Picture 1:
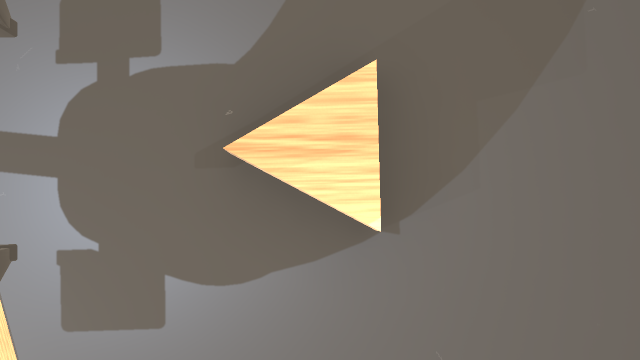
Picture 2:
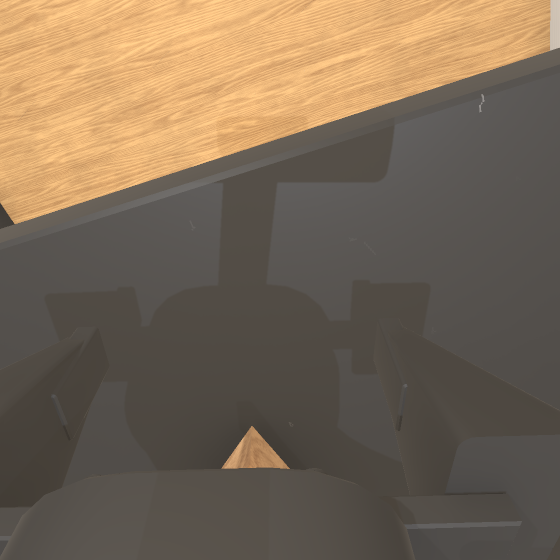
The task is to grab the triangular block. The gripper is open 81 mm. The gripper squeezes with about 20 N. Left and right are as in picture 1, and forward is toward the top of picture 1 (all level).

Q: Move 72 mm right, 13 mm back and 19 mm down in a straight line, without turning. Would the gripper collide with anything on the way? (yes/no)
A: no
